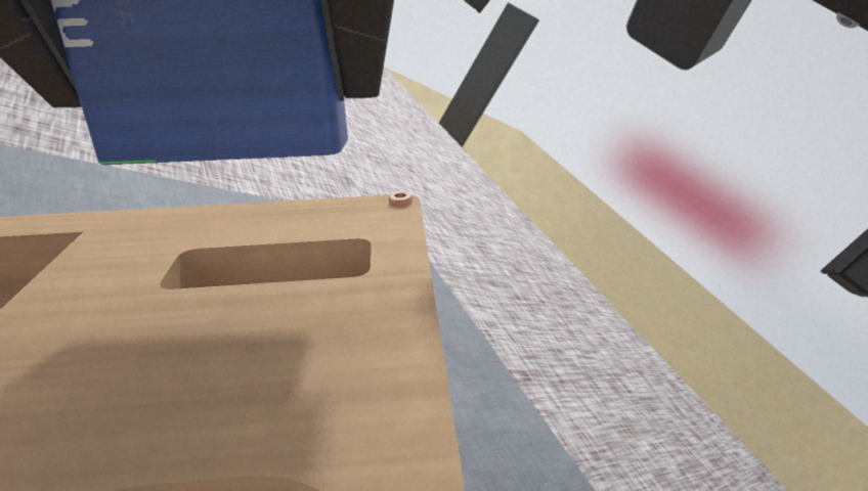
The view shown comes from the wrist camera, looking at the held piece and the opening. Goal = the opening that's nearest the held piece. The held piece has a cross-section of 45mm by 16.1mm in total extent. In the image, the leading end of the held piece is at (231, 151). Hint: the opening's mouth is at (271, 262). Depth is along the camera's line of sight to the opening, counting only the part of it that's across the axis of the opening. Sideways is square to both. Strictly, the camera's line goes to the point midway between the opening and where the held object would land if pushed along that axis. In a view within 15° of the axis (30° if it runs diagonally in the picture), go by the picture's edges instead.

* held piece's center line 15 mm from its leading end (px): (215, 71)
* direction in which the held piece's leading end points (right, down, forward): [0.04, 0.92, 0.39]
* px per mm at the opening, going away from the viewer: 2.1
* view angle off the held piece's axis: 79°
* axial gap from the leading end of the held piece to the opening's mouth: 29 mm
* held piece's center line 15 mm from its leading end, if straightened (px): (212, 72)
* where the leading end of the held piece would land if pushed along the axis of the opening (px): (259, 274)

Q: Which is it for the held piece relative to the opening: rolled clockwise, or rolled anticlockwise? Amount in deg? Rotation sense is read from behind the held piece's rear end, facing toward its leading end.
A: 3° clockwise

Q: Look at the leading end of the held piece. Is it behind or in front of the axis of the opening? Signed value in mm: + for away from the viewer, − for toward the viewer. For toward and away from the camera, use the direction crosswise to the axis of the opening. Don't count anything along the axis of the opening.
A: -4

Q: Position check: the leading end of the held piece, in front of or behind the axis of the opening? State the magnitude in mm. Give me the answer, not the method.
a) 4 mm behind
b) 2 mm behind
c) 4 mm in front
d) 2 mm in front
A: c

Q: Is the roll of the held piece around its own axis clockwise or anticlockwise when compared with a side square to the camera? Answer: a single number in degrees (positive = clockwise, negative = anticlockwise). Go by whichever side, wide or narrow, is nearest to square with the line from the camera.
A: +20

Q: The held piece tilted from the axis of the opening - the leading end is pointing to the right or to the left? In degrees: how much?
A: 2° left

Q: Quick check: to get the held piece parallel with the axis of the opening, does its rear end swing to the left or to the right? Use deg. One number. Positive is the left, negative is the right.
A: +2

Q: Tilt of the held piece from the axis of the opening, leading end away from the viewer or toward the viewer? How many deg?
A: 7° toward

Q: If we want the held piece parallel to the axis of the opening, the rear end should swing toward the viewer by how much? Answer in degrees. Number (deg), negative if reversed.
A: +7
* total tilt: 7°
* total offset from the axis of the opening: 5 mm
